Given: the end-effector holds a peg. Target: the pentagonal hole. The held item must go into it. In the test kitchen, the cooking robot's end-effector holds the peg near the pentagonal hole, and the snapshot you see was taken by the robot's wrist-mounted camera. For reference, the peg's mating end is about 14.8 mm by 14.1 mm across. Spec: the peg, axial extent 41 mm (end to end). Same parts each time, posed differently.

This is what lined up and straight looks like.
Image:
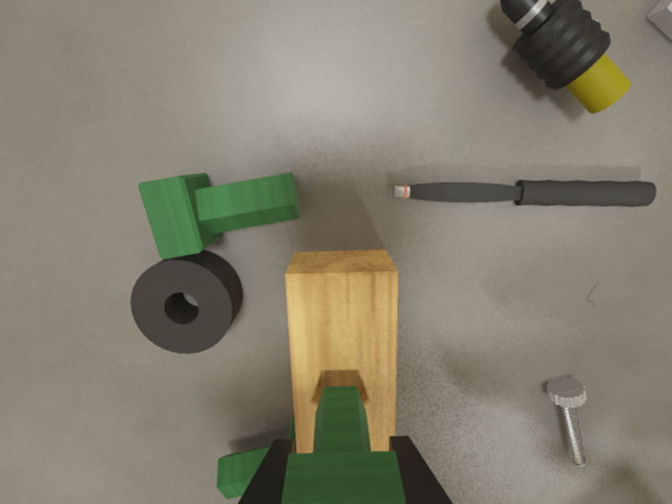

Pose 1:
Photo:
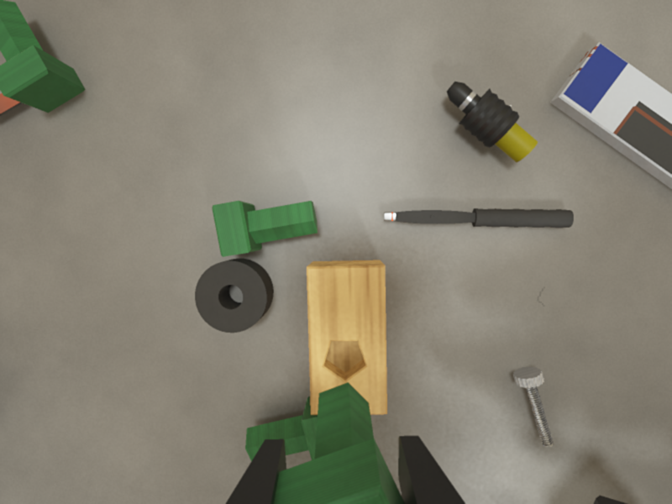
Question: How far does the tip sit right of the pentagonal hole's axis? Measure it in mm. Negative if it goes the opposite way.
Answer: -0.2
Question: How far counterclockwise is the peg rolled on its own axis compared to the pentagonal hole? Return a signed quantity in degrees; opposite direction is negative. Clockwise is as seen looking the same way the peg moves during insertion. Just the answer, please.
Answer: 21.5
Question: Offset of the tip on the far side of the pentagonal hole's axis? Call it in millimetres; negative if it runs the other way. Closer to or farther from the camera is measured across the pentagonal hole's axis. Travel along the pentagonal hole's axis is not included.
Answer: -2.1
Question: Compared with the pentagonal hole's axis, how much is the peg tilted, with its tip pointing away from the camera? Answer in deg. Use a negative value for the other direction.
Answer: -10.8
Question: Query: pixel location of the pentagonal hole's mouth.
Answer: (344, 359)
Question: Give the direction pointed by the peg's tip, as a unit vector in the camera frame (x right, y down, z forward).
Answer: [-0.01, -0.25, 0.97]

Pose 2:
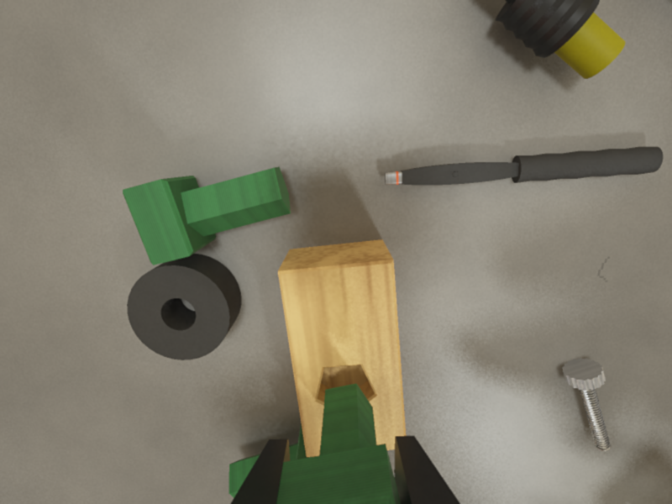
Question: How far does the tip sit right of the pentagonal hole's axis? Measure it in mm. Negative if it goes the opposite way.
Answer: 0.2
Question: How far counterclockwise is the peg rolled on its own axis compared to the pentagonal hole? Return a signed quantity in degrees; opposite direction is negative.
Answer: 7.7
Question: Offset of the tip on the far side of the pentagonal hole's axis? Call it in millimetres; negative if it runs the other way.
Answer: 3.0
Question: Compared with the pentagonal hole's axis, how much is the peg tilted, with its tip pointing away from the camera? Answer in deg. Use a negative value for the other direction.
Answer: 0.0
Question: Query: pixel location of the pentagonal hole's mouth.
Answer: (344, 389)
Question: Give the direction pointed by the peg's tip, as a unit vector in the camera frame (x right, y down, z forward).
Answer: [0.03, -0.25, 0.97]

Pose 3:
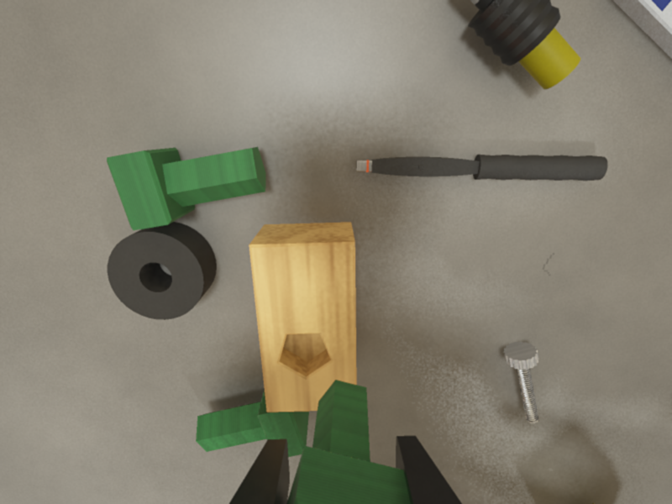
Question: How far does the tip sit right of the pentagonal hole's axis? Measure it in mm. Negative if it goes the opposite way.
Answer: 13.1
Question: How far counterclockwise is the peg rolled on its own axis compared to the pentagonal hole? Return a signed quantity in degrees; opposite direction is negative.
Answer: -16.3
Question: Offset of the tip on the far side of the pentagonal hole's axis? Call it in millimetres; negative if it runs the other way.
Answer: 3.5
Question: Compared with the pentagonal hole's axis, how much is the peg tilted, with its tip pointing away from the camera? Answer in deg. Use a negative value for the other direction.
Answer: 0.0
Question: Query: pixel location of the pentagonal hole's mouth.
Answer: (304, 354)
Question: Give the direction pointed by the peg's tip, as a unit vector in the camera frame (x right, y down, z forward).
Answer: [0.05, -0.31, 0.95]

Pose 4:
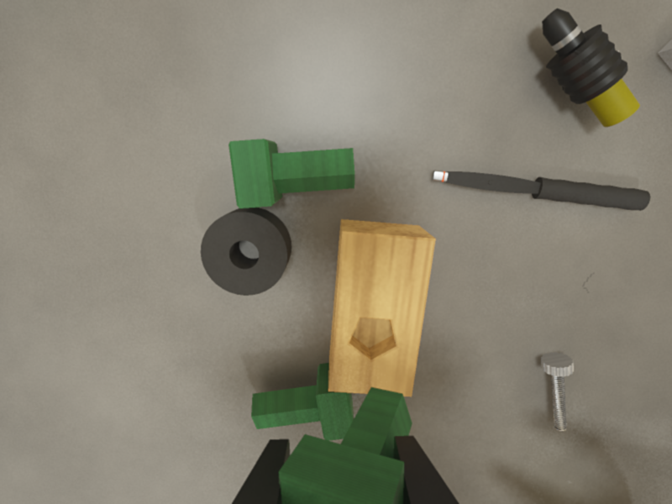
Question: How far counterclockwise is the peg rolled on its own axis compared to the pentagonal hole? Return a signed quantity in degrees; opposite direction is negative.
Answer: 6.1
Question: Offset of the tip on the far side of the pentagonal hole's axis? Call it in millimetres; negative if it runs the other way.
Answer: 6.7
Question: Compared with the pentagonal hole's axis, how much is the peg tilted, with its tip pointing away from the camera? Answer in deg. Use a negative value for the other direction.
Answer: 6.5
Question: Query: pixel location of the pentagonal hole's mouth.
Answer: (373, 338)
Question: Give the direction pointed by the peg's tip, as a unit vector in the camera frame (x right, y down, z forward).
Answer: [0.38, -0.21, 0.90]

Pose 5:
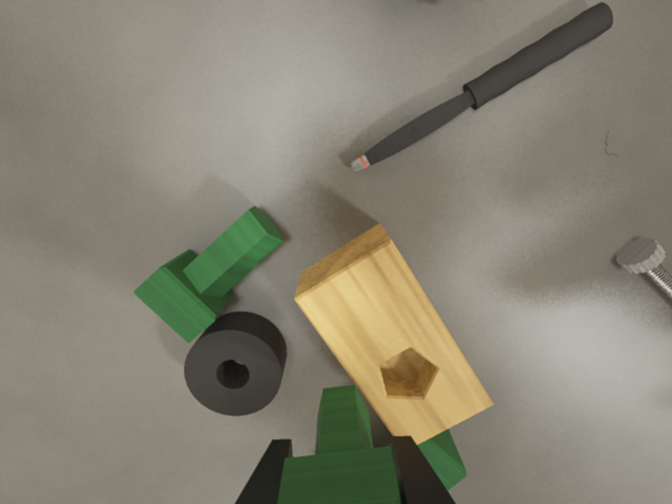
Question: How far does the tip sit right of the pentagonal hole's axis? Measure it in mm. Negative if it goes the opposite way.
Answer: -20.4
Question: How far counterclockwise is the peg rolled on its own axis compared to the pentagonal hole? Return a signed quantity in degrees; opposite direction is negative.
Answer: -25.3
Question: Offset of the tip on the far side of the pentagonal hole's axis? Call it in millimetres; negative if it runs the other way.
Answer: 3.4
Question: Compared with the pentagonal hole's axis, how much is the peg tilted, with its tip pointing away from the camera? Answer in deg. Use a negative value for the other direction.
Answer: 0.3
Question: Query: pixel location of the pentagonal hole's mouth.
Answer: (407, 375)
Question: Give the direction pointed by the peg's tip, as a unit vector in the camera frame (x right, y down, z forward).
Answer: [0.00, -0.25, 0.97]

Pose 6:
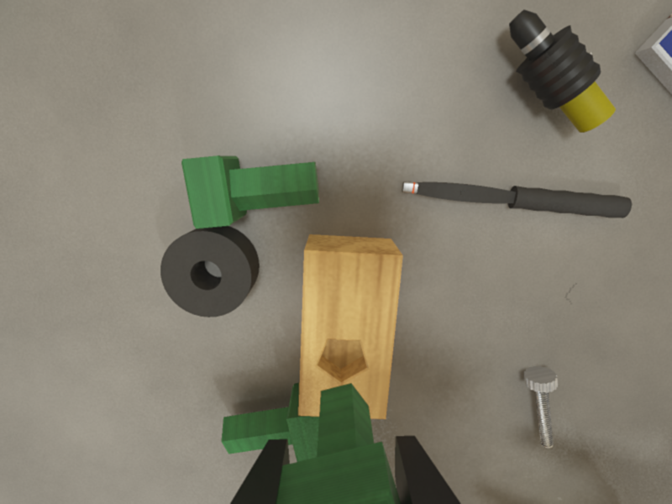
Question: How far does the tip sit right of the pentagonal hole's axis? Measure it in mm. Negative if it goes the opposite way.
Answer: -0.8
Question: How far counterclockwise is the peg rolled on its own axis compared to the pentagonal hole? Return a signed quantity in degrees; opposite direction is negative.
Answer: 19.2
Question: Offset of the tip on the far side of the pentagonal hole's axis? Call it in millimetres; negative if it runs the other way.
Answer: 2.0
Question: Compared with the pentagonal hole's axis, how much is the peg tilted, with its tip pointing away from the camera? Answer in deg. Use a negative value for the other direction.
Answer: 0.0
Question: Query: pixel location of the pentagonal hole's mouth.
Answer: (342, 360)
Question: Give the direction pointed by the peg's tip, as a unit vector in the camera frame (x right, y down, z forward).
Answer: [-0.01, -0.25, 0.97]
